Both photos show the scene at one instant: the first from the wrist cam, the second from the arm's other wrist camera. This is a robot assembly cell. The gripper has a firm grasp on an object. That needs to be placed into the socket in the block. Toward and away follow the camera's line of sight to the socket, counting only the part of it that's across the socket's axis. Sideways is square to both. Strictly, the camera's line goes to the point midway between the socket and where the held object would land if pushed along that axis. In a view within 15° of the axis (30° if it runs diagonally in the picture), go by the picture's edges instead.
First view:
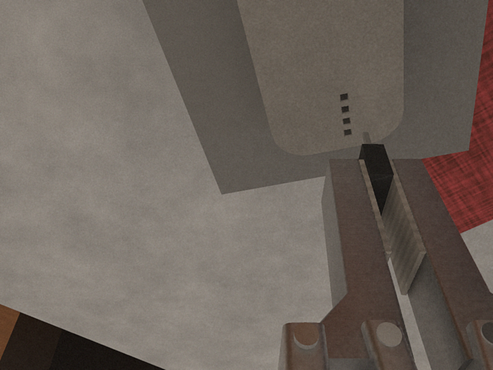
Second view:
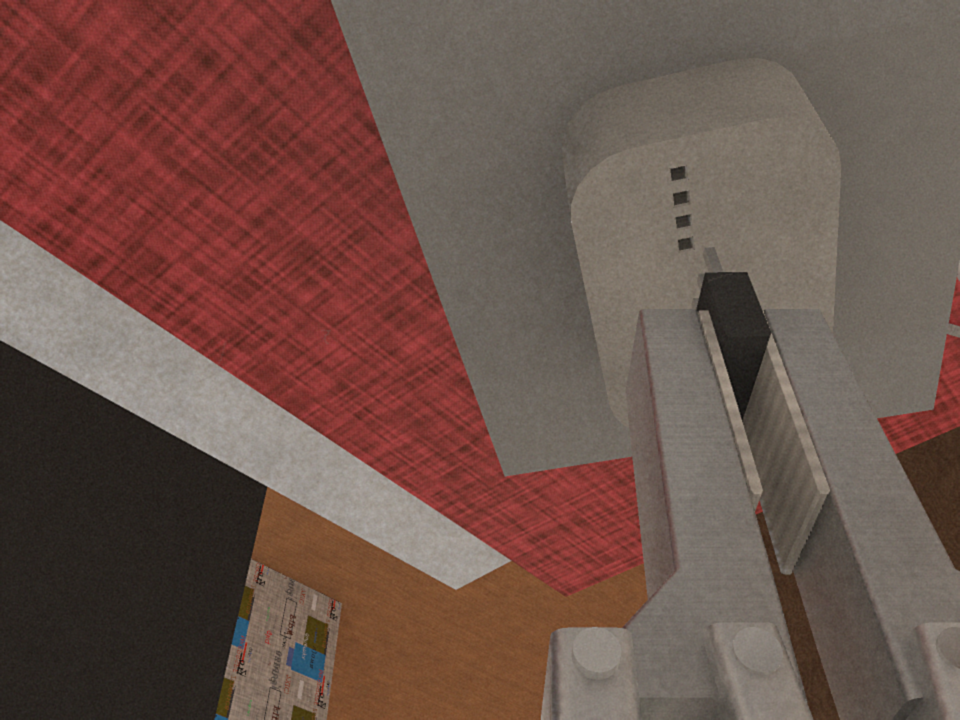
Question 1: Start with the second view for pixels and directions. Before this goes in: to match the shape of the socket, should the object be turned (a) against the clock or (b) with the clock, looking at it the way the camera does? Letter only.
a
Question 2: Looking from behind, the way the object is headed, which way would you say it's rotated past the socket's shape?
Clockwise.
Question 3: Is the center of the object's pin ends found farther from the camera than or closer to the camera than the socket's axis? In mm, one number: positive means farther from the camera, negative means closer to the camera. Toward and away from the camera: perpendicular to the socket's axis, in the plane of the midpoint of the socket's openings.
0
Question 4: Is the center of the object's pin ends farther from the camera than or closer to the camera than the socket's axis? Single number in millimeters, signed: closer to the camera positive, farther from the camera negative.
0
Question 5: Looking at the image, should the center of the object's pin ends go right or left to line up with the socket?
right
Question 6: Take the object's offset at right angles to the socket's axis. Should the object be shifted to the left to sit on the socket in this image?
No
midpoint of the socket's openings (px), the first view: [346, 115]
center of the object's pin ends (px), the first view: [360, 153]
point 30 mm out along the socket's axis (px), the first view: [362, 172]
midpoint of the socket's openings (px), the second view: [682, 210]
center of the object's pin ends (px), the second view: [699, 289]
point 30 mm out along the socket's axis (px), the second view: [716, 321]
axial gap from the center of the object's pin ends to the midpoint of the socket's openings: 22 mm
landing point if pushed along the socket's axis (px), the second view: [676, 213]
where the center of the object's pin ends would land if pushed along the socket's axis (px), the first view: [348, 114]
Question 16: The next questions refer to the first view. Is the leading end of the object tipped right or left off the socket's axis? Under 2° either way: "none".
none
